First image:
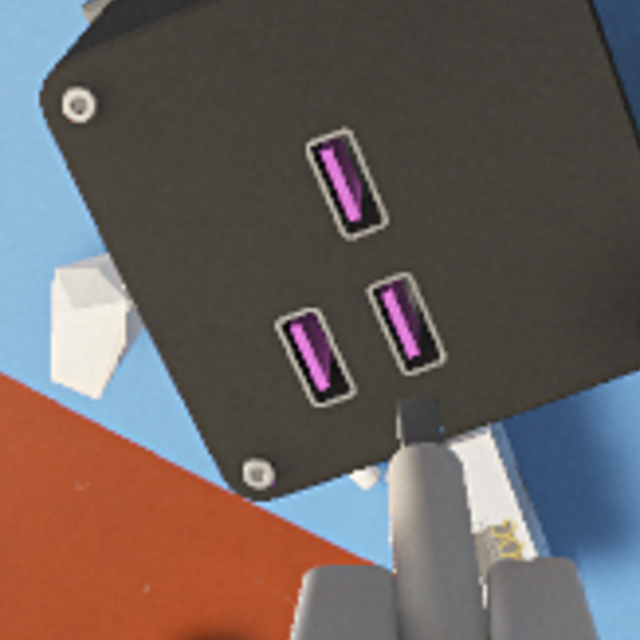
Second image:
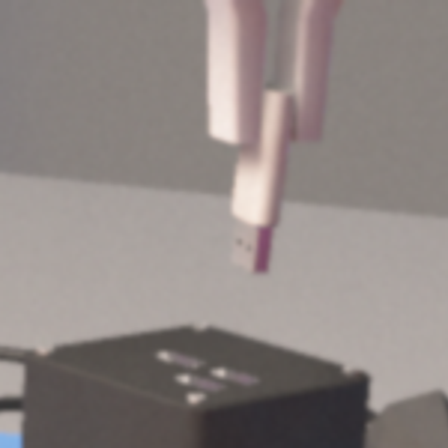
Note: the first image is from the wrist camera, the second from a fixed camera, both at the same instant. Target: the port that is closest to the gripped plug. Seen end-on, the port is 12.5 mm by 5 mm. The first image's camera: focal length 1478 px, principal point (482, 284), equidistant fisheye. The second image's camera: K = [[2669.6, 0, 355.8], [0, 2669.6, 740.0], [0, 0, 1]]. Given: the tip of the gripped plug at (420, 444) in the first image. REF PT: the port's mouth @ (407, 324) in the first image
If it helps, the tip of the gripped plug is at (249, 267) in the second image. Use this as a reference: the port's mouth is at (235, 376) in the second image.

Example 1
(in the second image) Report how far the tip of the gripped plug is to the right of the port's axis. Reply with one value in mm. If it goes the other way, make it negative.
2
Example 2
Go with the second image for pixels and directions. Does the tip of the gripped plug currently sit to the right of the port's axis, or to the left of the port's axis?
Right
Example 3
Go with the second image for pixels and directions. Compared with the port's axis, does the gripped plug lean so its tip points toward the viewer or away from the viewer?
Away
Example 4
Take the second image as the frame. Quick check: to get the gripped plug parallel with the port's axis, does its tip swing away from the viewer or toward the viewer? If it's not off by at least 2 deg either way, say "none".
none
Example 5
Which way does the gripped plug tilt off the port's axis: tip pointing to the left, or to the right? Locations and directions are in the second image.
Left
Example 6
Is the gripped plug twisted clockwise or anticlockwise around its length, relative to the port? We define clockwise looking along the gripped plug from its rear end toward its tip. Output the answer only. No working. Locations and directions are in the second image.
Clockwise
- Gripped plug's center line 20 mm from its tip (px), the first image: (432, 550)
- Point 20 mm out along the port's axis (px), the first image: (409, 396)
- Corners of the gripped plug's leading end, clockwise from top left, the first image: (397, 399), (438, 396), (441, 488), (402, 491)
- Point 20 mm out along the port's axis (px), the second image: (240, 298)
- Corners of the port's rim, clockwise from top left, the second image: (210, 372), (224, 369), (259, 380), (246, 383)
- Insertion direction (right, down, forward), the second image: [-0.08, 0.93, 0.36]
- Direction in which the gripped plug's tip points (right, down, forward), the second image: [-0.14, 0.91, 0.38]
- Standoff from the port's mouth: 28 mm
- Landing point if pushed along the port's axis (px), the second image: (241, 378)
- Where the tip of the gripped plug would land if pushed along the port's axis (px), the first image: (415, 337)
